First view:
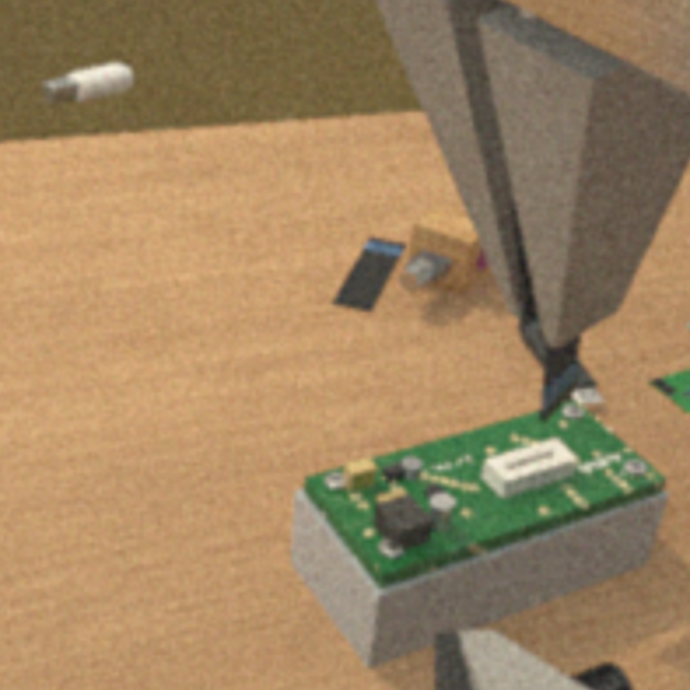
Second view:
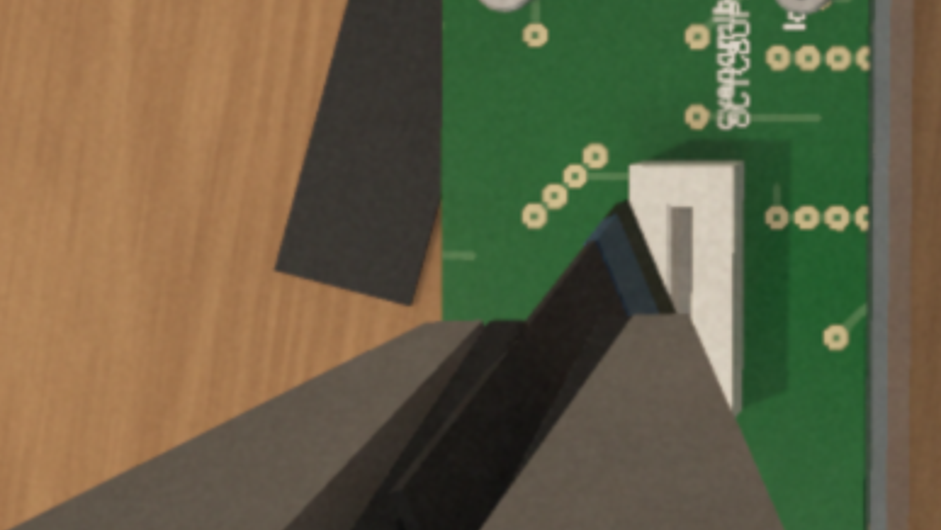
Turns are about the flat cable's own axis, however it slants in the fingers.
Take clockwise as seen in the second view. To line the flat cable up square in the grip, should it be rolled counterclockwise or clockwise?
clockwise
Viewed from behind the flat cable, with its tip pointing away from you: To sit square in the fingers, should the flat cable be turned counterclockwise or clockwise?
clockwise
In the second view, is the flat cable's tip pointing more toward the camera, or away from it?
away
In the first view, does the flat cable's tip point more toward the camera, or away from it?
away
